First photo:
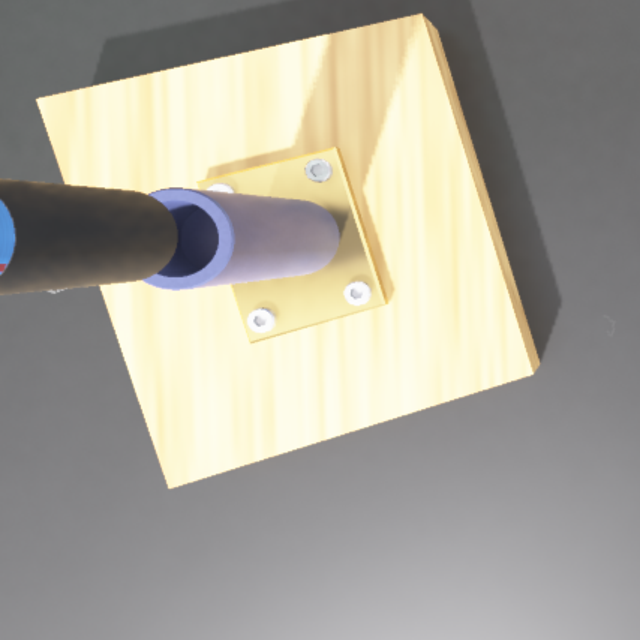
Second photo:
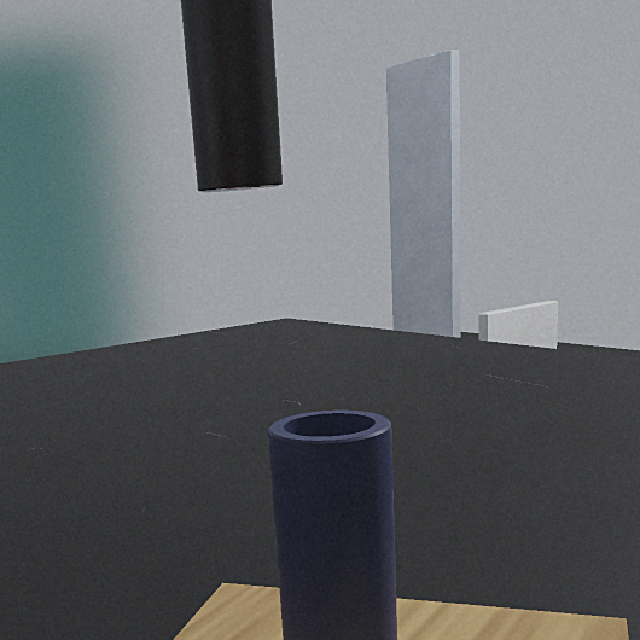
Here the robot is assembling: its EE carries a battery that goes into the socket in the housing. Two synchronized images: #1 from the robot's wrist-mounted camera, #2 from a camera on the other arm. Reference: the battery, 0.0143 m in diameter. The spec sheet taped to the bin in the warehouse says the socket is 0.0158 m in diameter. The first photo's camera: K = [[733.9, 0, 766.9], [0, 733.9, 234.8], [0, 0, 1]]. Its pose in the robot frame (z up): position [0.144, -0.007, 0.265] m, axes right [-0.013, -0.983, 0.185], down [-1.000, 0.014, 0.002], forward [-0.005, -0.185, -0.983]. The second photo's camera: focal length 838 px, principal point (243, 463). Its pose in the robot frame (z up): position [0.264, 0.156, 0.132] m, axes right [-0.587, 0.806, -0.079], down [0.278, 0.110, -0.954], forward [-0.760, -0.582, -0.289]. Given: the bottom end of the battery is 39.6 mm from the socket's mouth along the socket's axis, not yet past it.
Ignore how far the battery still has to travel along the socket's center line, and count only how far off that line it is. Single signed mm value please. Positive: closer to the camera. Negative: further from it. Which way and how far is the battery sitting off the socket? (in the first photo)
14.6
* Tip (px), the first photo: (127, 236)
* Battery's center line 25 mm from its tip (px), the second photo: (227, 24)
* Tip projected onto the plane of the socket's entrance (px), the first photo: (255, 235)
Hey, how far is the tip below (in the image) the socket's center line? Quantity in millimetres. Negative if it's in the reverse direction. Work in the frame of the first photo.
-0.6
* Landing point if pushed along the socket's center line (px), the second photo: (257, 418)
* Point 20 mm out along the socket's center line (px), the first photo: (106, 239)
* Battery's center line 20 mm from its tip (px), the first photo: (21, 236)
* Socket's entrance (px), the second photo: (329, 424)
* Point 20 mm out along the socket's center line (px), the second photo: (323, 306)
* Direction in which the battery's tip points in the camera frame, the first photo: [-0.19, 0.00, 0.98]
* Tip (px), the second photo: (240, 189)
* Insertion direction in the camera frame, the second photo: [0.08, 0.95, 0.29]
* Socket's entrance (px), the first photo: (175, 238)
